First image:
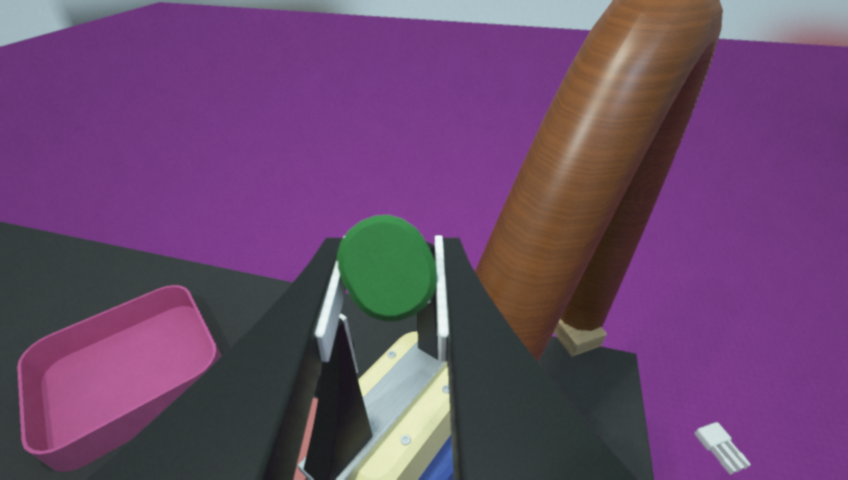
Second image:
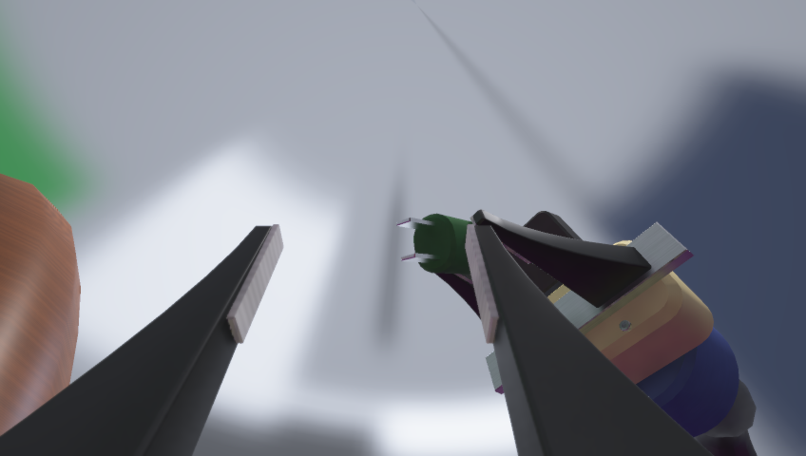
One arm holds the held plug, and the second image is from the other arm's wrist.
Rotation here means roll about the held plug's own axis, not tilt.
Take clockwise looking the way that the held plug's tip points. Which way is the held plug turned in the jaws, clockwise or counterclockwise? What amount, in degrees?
counterclockwise, 29 degrees

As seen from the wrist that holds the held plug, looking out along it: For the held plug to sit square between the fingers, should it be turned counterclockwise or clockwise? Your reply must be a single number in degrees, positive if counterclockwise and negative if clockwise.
-29
